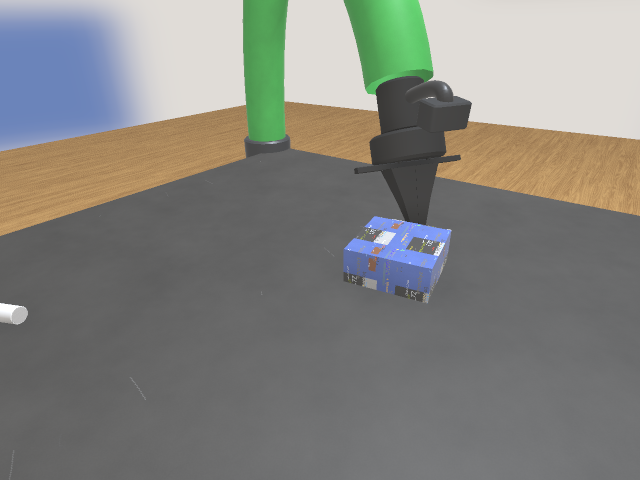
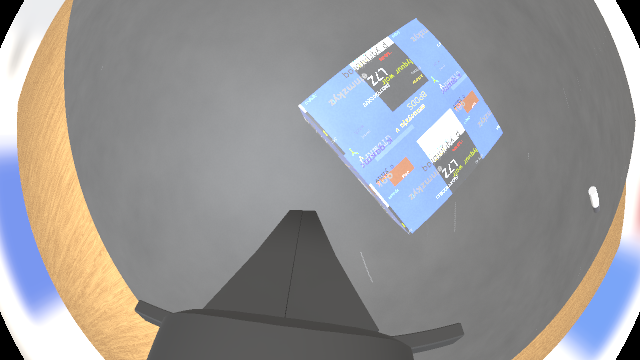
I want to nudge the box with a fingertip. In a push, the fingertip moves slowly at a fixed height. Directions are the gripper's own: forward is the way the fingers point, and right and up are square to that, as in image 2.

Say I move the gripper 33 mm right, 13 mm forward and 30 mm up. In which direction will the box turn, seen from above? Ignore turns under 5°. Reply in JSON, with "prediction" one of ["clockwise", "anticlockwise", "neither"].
{"prediction": "neither"}

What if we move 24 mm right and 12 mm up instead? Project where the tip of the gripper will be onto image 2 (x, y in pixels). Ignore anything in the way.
(347, 197)

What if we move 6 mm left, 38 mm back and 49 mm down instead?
(290, 315)

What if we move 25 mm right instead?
(348, 214)
